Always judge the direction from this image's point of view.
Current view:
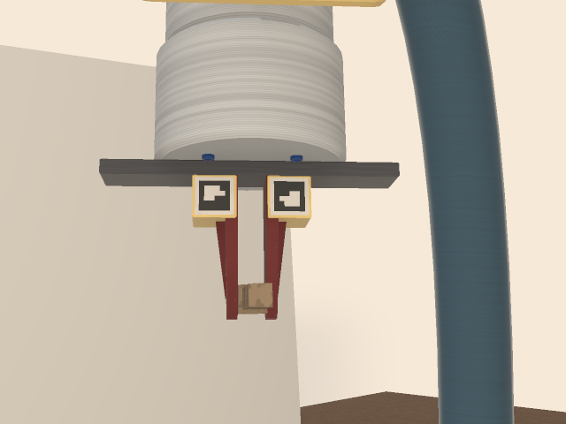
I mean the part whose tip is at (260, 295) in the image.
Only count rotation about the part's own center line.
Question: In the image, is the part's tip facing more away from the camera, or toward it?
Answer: toward
